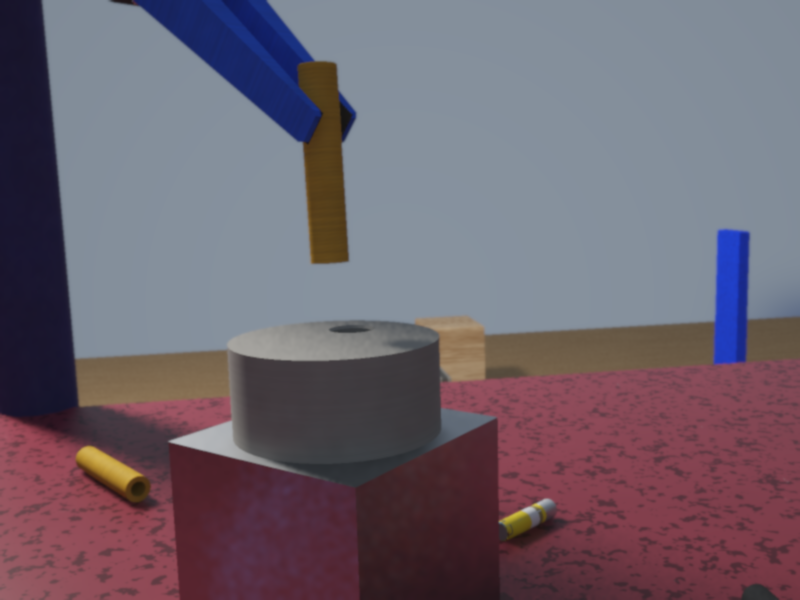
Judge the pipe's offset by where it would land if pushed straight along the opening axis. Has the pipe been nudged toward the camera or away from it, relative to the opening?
Toward it
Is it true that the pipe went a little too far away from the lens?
No
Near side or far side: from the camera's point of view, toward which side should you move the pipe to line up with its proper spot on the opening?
Far side
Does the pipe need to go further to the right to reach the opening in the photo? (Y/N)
Y
